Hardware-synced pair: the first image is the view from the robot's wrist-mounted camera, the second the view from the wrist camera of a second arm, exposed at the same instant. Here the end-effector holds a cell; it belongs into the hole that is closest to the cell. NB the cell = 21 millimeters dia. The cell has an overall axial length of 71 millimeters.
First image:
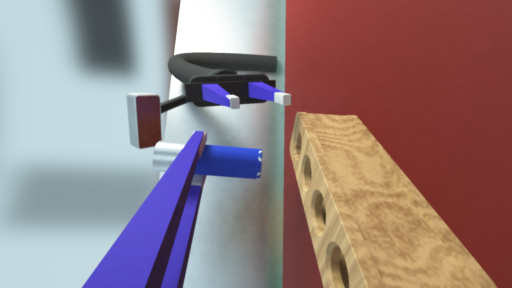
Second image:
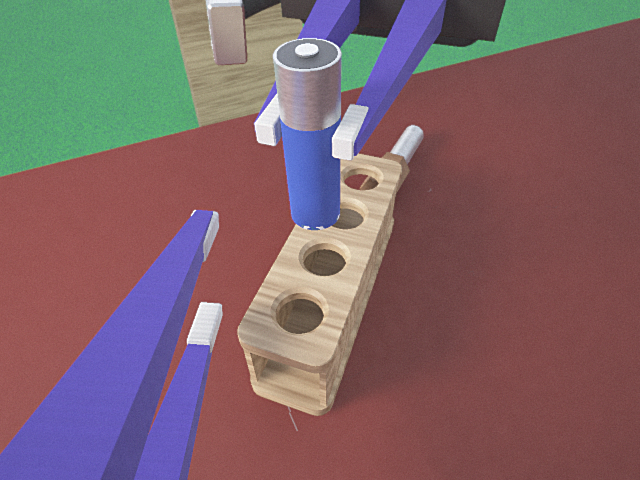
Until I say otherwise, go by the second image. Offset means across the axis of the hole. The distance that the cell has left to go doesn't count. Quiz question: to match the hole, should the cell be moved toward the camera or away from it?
Away from it

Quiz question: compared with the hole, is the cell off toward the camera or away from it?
Toward it

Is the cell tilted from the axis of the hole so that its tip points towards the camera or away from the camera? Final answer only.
away

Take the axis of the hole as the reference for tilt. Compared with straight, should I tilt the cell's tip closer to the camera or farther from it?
Closer to the camera.
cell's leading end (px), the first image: [260, 164]
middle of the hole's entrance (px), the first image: [305, 172]
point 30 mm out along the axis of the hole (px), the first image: [263, 171]
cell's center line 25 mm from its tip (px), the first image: [224, 161]
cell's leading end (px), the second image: [315, 212]
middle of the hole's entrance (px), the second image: [324, 256]
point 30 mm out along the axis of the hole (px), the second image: [324, 210]
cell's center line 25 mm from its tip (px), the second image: [313, 167]
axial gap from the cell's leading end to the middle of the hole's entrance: 32 mm
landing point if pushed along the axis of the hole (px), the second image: [316, 260]
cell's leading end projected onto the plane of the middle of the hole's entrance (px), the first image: [305, 166]

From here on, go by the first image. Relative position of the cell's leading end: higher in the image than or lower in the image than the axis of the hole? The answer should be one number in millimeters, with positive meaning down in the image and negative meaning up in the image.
-5

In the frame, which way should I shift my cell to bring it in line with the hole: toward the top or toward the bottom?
bottom
